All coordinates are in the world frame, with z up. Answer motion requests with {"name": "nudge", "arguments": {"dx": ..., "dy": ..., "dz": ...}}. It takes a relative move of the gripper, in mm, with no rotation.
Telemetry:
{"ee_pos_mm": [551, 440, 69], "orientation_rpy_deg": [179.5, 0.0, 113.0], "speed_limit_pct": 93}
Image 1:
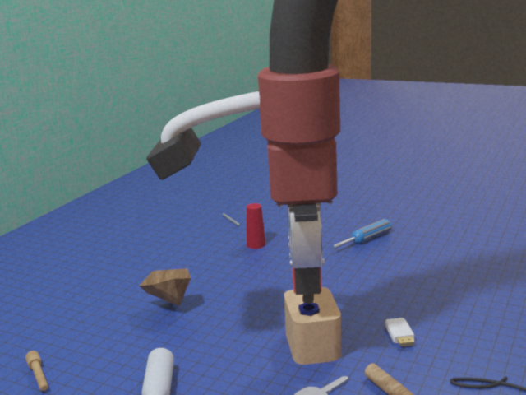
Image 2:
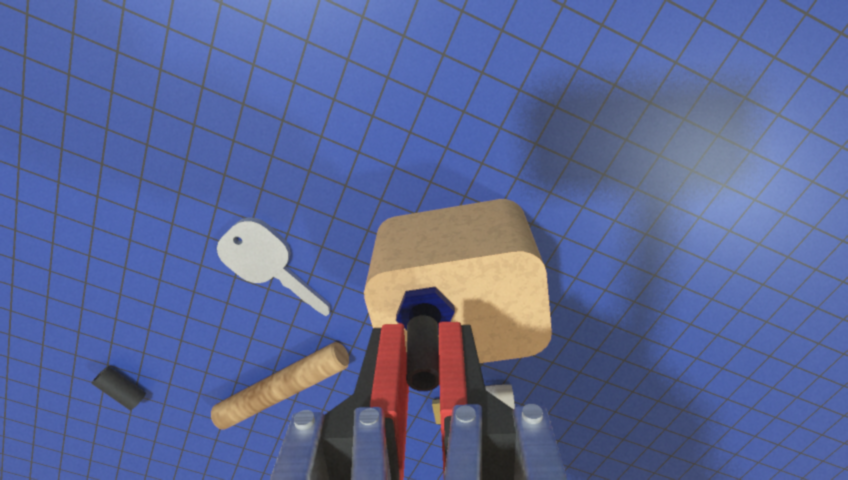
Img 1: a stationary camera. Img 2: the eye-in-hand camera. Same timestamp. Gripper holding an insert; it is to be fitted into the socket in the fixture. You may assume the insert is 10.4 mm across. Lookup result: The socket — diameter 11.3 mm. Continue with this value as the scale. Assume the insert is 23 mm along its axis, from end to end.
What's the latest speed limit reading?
93%
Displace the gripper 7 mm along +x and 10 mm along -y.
{"name": "nudge", "arguments": {"dx": 7, "dy": -10, "dz": 0}}
